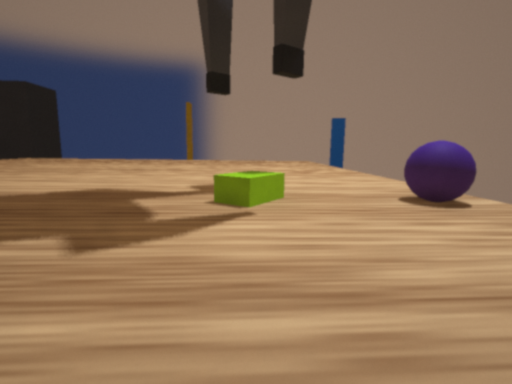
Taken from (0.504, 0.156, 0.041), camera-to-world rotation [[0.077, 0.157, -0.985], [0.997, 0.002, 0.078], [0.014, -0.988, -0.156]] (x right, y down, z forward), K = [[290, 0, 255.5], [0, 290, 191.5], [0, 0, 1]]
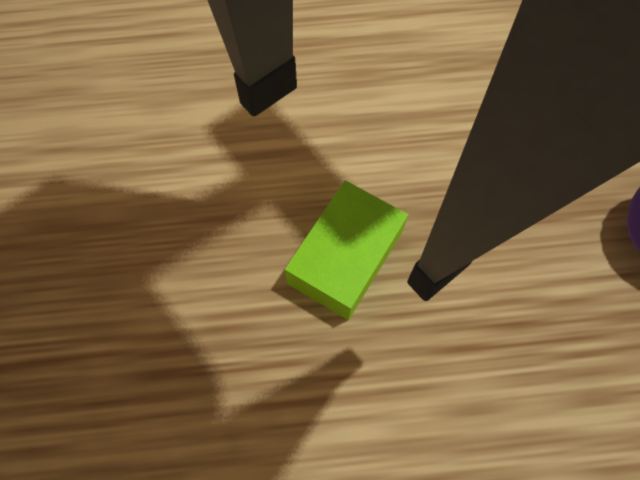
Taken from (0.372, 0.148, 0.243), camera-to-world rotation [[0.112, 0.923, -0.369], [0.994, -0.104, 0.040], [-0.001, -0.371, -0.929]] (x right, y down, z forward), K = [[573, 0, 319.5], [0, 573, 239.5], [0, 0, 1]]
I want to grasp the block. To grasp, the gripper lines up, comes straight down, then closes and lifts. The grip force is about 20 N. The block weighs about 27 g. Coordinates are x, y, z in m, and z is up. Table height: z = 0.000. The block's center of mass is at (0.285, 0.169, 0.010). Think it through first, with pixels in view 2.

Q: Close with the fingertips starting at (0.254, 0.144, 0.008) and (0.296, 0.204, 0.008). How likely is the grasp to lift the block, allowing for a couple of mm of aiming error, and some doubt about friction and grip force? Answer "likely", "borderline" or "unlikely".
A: Open fingertips: (283, 193) and (429, 265)
Their height above the table: 0.008 m
Way in: clear.
The fingers overlap it by 0.012 m from their tips.
Width at the pads: 0.031 m
Once gripped, the pads press on it head-on.
Weight: about 27 g
Center of mass: (346, 249), 0.011 m horizontally from the middle of where it's gripped
The pads can hold that.
Answer: likely
